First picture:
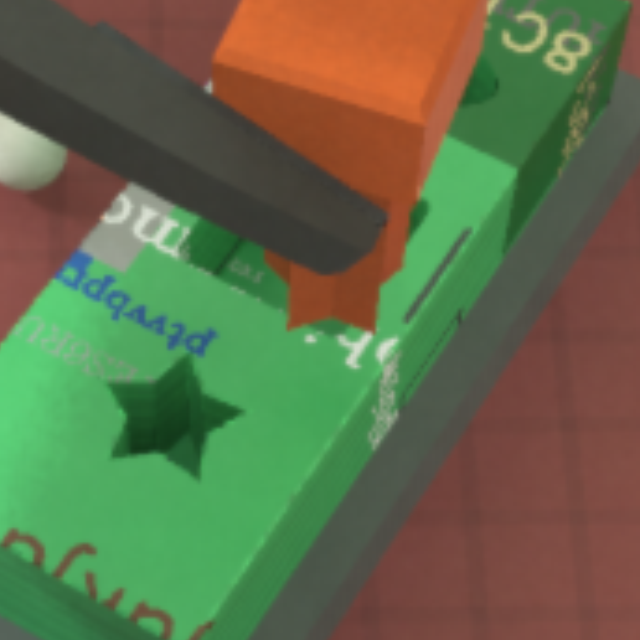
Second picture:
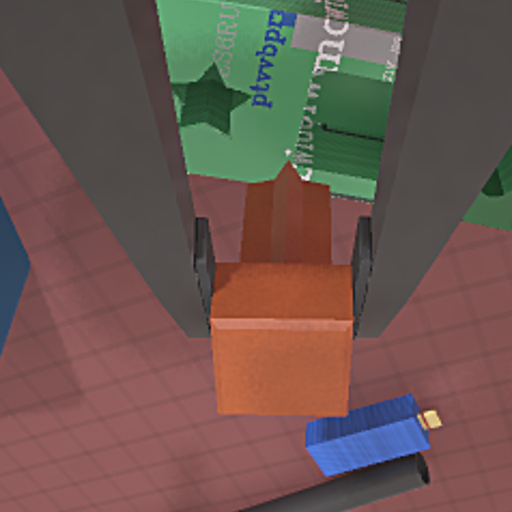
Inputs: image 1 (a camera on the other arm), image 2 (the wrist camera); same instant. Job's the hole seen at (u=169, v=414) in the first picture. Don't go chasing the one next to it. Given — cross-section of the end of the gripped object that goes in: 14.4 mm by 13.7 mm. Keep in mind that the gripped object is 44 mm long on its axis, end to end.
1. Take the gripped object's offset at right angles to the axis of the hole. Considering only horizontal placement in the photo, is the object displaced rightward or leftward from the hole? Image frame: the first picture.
It's displaced rightward.
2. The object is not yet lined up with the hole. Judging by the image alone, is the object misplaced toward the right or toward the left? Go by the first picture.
Toward the right
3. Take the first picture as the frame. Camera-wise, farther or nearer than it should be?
Farther
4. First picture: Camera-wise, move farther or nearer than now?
Nearer
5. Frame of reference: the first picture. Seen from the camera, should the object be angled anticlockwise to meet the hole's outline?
No
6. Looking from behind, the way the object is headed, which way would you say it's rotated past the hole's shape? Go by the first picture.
Counterclockwise.
